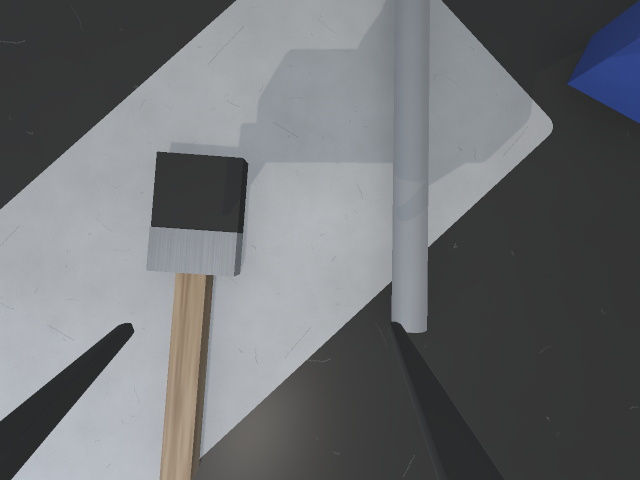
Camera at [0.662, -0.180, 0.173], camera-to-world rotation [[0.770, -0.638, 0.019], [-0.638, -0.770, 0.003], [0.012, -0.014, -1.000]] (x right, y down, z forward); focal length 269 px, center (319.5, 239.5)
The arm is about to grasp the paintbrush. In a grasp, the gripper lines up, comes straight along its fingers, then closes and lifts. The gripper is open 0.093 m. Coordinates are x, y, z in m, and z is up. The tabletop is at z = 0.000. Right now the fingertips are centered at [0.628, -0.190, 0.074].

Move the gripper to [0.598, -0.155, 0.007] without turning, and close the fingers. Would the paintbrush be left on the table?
No

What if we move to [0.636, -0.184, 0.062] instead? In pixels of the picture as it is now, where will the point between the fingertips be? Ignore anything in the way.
[274, 292]

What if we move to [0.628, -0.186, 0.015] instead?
[278, 290]

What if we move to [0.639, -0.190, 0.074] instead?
[285, 307]

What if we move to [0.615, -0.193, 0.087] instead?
[229, 371]
